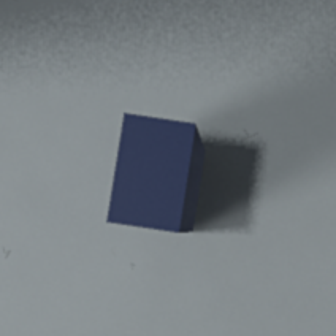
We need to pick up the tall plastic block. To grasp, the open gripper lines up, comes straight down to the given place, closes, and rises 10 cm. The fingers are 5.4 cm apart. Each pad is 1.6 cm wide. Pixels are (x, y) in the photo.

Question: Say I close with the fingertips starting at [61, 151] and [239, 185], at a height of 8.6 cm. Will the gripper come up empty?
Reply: Yes
